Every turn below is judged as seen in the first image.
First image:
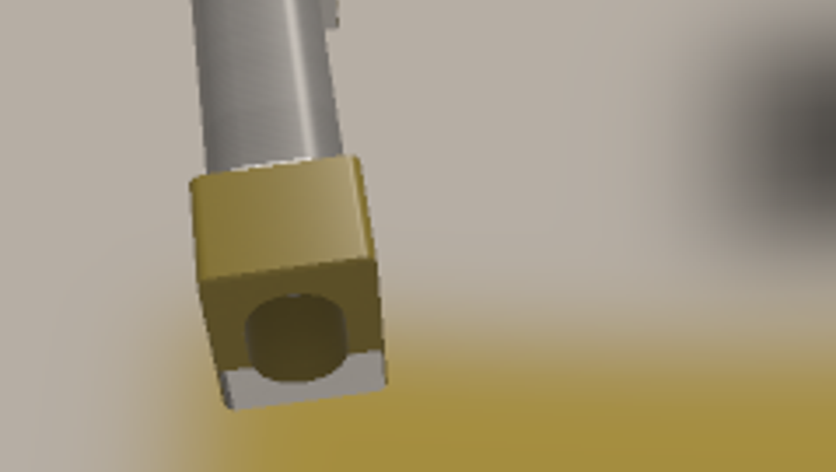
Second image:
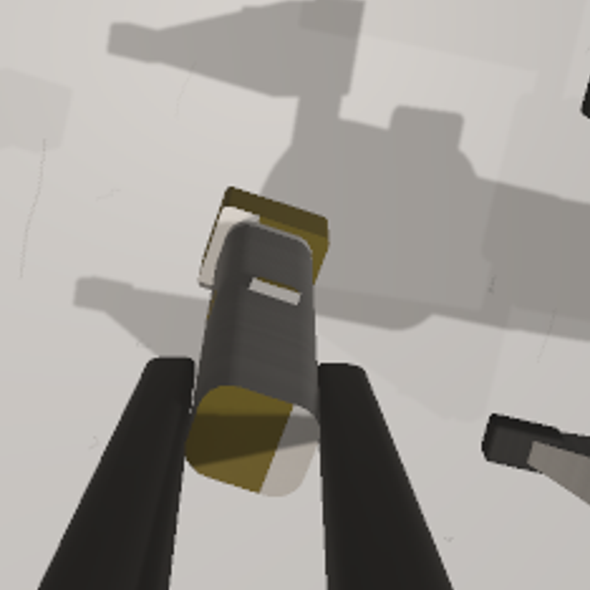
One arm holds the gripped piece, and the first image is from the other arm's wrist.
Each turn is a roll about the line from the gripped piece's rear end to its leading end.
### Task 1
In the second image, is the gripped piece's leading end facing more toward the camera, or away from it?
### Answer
away

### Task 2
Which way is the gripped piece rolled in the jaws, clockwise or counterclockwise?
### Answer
counterclockwise
